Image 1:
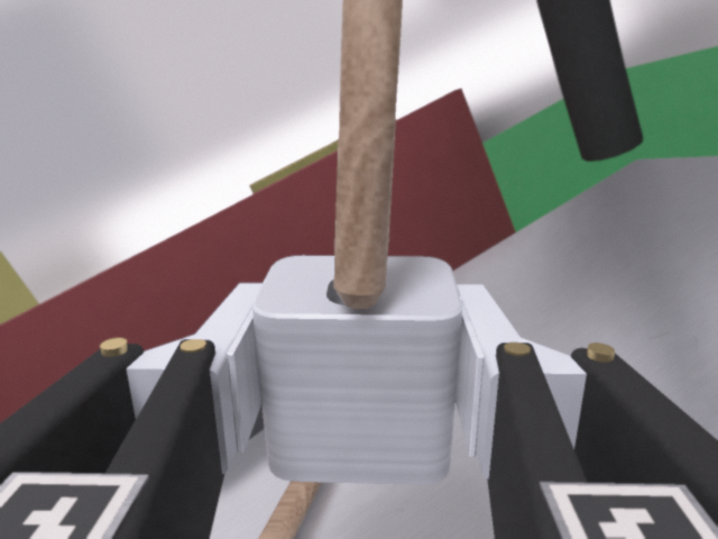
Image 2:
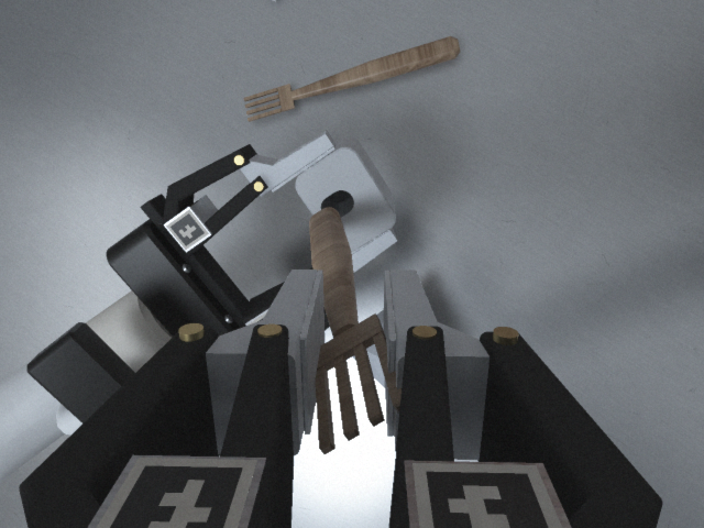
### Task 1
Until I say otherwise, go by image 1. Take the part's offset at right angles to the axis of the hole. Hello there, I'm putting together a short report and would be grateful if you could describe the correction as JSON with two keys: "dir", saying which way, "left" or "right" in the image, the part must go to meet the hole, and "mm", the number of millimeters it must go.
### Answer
{"dir": "left", "mm": 1.3}
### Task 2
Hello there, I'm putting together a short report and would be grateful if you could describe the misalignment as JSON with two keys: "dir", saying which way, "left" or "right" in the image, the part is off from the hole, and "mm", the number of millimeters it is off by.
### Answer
{"dir": "right", "mm": 1.3}
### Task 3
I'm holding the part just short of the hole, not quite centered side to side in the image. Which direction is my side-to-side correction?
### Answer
Leftward.
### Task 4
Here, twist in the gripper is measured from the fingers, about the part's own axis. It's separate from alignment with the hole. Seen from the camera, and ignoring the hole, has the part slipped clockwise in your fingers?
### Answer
No
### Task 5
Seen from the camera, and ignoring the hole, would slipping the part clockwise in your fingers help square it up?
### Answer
Yes
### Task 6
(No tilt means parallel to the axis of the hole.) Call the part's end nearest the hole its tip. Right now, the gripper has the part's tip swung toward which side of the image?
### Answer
Left
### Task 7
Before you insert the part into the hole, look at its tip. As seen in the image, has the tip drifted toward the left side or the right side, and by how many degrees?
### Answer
The left side, 3 degrees
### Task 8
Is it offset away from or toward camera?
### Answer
Toward
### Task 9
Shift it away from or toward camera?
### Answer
Away
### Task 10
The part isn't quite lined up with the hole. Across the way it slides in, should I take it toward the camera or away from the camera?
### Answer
away
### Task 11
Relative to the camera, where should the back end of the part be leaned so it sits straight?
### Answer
Toward the camera
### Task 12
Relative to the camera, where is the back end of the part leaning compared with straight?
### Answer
Away from the camera
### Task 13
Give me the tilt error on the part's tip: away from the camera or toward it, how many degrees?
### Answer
Toward the camera, 7°
